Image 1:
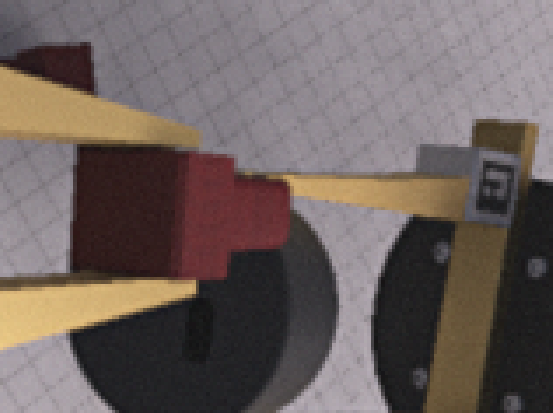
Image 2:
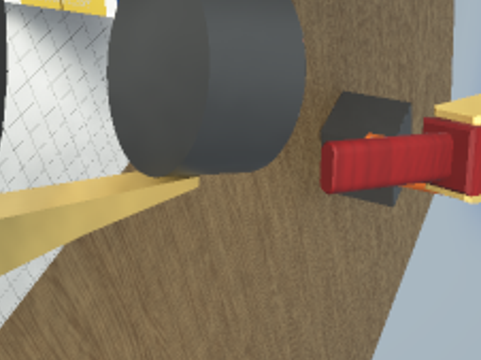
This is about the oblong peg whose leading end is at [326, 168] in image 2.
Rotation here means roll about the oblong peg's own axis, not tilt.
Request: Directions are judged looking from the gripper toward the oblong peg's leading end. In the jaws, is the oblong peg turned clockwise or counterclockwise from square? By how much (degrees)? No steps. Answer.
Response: Clockwise, 2.9 degrees
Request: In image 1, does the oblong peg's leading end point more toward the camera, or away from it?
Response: Away
